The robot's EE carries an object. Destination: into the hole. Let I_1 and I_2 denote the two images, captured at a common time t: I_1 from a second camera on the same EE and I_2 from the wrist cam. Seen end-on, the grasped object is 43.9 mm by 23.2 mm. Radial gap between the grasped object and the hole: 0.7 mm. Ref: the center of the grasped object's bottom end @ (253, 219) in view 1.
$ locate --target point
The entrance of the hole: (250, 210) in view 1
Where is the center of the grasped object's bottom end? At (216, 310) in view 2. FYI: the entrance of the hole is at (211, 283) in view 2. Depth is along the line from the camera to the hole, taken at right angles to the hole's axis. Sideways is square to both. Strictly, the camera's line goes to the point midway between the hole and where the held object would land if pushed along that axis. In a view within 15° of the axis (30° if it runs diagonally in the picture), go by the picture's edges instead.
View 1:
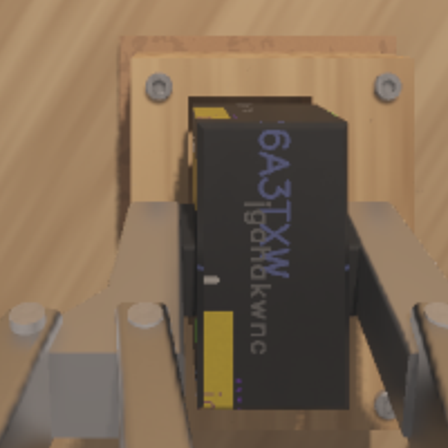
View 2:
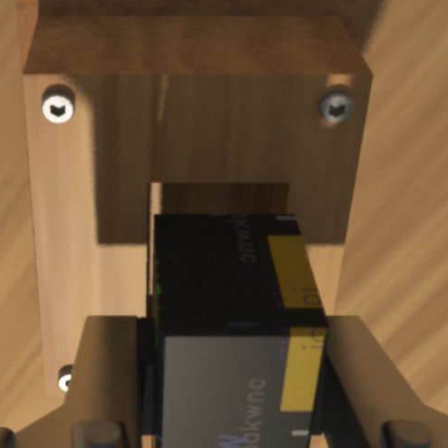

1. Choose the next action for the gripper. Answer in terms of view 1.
It's lined up and straight, so push it straight in.
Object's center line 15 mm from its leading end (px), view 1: (263, 243)
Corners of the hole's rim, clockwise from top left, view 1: (188, 96), (312, 96), (312, 324), (188, 324)
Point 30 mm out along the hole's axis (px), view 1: (270, 258)
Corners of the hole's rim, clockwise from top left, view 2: (147, 182), (289, 182), (267, 370), (144, 370)
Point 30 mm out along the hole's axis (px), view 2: (229, 414)
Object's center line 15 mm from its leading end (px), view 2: (225, 375)
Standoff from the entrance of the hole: 7.2 mm
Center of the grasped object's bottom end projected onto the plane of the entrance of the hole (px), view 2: (212, 283)
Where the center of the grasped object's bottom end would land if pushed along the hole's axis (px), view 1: (249, 209)
